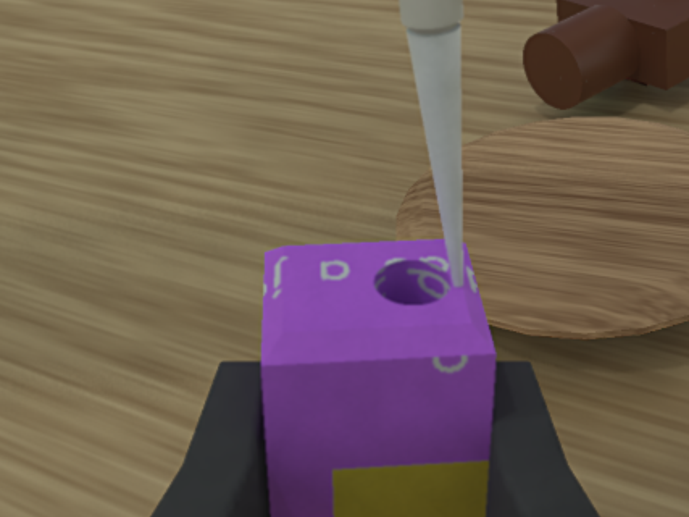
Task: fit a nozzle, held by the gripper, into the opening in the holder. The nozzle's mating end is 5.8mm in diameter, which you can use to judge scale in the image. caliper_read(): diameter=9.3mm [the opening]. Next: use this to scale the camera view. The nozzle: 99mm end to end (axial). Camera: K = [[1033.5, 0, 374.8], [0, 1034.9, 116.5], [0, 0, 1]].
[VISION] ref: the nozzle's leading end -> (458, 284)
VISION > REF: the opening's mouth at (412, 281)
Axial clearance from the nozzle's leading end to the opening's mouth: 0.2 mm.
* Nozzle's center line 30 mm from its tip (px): (435, 48)
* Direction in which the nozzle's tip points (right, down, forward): [0.11, 0.91, 0.40]
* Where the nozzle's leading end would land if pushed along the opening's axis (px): (458, 285)
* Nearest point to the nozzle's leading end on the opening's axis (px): (412, 280)
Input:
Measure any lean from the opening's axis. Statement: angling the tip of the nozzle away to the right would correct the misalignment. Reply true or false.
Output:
false
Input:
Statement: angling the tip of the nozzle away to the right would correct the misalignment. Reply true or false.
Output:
false
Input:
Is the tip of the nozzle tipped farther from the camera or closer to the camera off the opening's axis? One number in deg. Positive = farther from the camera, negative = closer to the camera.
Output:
-2
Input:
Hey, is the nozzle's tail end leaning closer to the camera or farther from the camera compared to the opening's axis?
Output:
Farther
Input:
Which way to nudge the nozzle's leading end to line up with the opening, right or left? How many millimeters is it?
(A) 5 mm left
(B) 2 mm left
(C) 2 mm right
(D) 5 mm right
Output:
A
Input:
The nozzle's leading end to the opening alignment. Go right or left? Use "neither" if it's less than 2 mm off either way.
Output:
Left
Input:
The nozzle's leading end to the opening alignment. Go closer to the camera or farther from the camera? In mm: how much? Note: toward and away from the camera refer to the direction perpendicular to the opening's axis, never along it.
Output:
0 mm
